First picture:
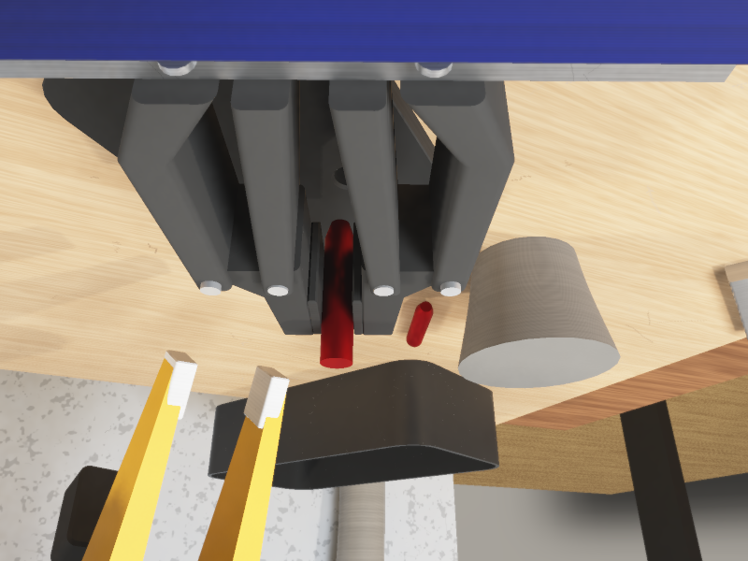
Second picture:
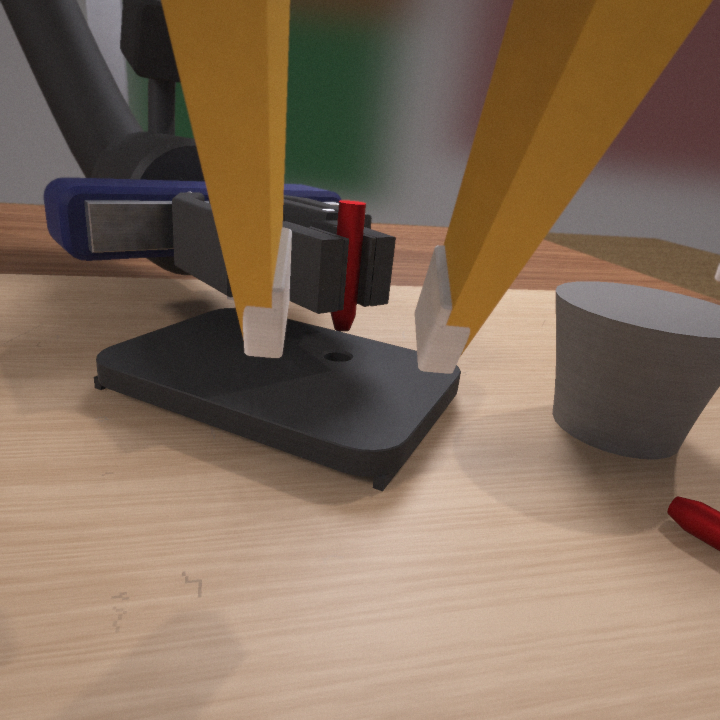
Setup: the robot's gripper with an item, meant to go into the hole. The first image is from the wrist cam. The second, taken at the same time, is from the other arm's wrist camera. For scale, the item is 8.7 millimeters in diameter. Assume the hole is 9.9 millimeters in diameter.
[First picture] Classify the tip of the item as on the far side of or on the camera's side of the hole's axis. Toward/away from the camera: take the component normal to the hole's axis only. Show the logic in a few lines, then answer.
The first picture: tip at (340, 224), hole at (351, 178)
The second picture: tip at (342, 329), hole at (337, 355)
Let g be the gap along the axis, d the offset away from the first picture's camera, and s the offset to the right in the first picture
s ≈ -2.8 mm
In the first picture it looks 13.4 mm out along the axis: 0.8 g + 0.6 d + 0.01 s = 13.4
In the second picture it looks 9.3 mm out along the axis: 0.93 g - 0.31 d + 0.22 s = 9.3
Solving: g = 12.5 mm, d = 5.7 mm
So: far side
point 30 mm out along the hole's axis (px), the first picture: (349, 267)
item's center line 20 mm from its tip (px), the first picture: (338, 285)
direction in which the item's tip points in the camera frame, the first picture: [0.00, -0.89, 0.45]
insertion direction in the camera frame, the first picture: [0.00, -0.89, 0.45]
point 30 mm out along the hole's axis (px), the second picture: (343, 275)
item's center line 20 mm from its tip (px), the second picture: (346, 272)
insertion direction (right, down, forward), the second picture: [-0.09, 0.92, 0.38]
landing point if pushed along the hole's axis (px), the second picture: (339, 362)
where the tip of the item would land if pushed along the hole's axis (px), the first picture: (341, 189)
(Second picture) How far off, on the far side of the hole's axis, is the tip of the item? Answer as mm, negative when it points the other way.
-6.2
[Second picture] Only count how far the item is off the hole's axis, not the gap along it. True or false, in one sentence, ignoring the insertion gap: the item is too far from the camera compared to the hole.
False, it is not too far from the camera.
